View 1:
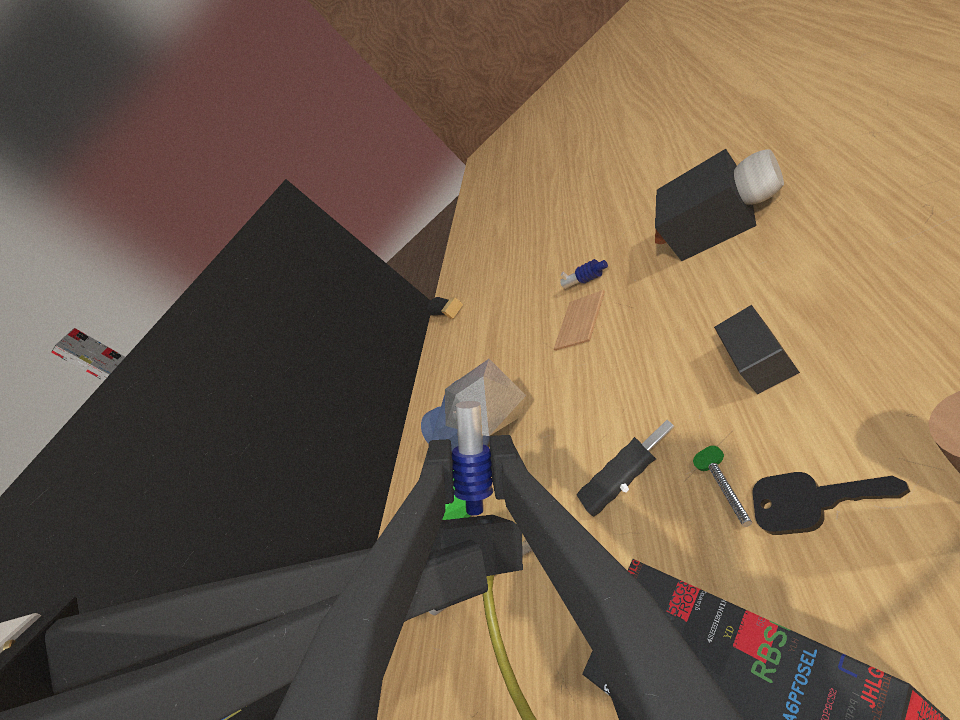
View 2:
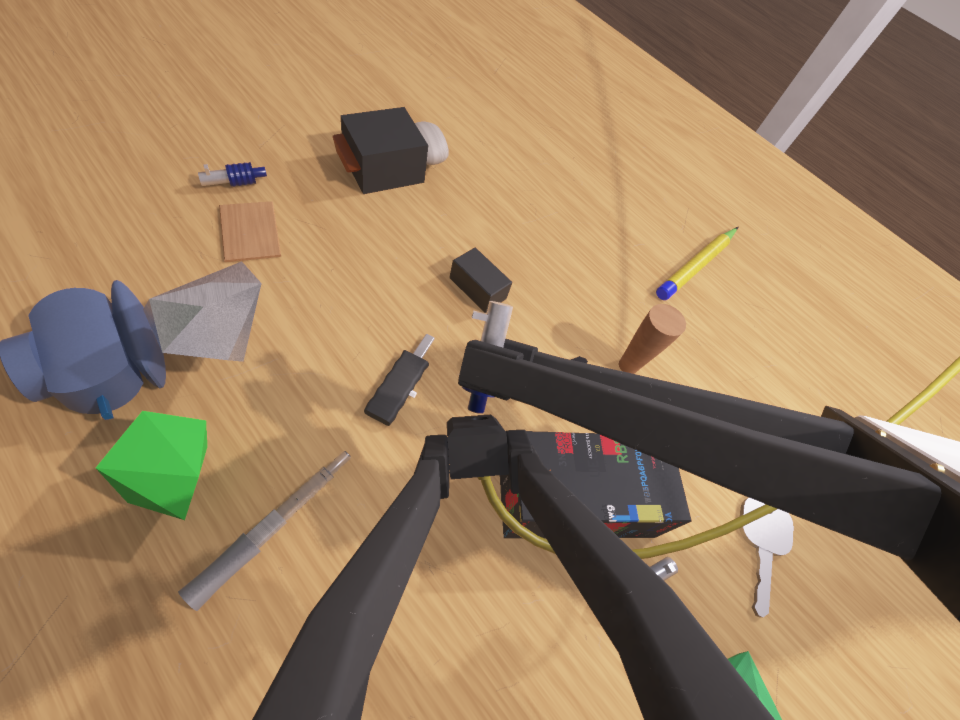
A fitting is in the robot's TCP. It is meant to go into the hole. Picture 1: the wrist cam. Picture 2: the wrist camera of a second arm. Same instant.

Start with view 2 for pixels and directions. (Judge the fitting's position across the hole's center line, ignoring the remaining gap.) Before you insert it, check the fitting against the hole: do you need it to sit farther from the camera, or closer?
Farther
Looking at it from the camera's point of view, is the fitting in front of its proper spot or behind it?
front
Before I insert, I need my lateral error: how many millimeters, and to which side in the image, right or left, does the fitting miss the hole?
1.3 mm, left
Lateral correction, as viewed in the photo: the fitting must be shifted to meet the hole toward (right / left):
Right
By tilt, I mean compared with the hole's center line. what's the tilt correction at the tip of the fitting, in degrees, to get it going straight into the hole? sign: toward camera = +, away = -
+10°
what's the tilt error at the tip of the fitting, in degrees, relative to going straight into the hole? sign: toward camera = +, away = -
-10°
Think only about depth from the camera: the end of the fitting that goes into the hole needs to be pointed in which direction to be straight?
Toward the camera
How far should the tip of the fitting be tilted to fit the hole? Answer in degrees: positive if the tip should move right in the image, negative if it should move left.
+17°
